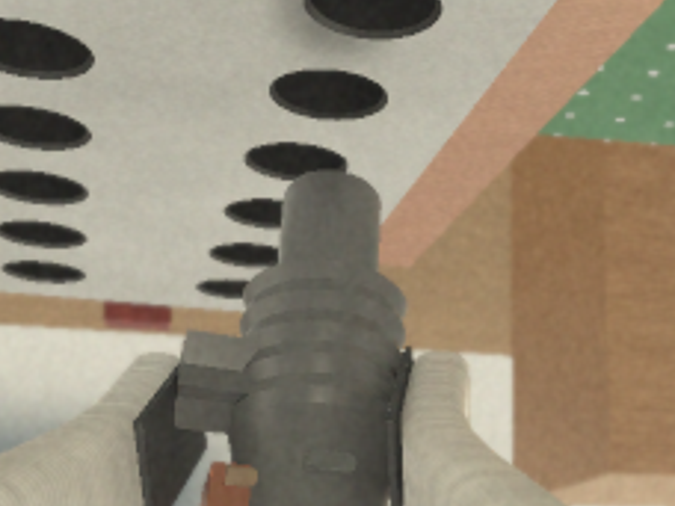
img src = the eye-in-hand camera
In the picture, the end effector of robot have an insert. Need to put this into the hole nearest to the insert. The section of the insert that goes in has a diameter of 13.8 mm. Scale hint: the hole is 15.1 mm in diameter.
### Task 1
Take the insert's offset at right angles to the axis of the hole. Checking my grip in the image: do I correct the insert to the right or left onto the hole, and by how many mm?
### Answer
Left, 1 mm
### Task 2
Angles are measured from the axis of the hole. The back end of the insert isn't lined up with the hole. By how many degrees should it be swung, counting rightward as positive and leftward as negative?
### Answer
+2°
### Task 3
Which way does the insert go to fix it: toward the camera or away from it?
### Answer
Toward the camera, 7 mm.
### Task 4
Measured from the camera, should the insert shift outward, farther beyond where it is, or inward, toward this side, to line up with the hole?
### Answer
Inward
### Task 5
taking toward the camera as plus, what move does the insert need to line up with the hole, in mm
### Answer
+7 mm
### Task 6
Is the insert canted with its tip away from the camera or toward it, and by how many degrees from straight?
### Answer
Tip away from the camera, 16°
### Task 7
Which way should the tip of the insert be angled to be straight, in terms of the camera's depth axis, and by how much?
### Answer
Toward the camera, 16°
